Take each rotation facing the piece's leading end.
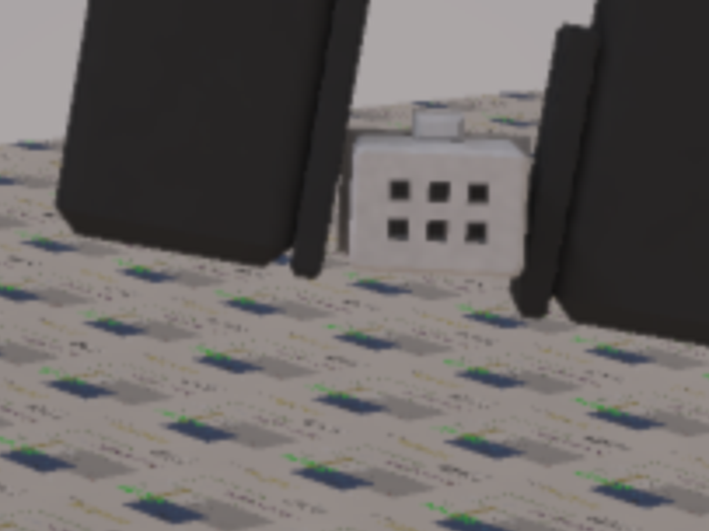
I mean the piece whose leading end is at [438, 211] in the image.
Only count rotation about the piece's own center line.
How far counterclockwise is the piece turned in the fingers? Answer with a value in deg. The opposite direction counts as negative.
8

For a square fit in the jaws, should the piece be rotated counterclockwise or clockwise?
clockwise
